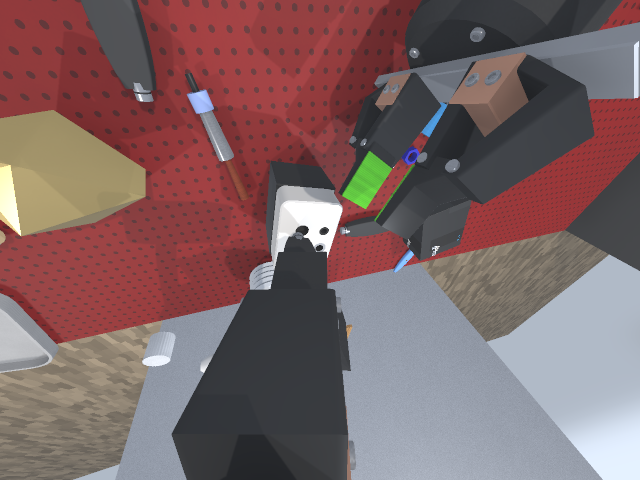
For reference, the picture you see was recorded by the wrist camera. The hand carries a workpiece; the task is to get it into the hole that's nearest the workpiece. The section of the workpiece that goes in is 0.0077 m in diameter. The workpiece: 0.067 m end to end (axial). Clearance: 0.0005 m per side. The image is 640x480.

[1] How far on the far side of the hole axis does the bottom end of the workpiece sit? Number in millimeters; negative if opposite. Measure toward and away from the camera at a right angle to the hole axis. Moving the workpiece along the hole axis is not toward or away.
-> +2
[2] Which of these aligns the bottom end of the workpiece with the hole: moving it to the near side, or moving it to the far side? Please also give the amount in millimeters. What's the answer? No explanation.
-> near side, 2 mm
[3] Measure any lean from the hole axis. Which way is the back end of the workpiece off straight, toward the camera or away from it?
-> Toward the camera, by 10°.
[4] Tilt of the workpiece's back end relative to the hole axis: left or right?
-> left
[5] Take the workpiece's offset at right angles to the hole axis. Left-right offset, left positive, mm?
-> 4 mm
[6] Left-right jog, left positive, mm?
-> -4 mm
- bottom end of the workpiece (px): [297, 237]
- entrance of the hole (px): [302, 230]
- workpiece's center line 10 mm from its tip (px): [298, 245]
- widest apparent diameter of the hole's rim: 13 px
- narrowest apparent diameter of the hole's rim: 10 px
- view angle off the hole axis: 39 deg
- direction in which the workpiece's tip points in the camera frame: [-0.13, -0.53, 0.84]
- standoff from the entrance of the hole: 3 mm
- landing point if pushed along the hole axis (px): [297, 234]
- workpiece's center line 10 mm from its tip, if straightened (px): [300, 247]
